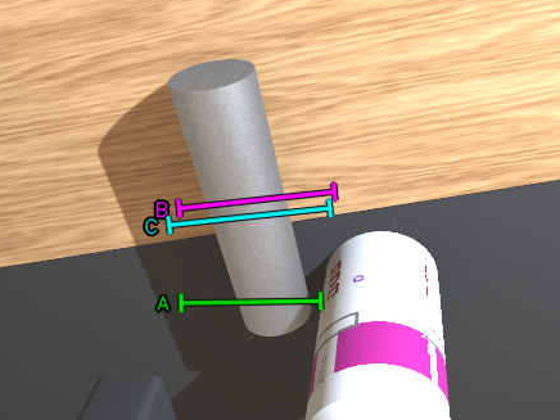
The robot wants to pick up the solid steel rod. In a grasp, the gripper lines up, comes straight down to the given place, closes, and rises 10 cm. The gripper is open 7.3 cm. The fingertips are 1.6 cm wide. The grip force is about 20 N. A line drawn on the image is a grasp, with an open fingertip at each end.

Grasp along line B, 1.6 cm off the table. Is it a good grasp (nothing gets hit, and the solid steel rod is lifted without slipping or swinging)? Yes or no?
Yes
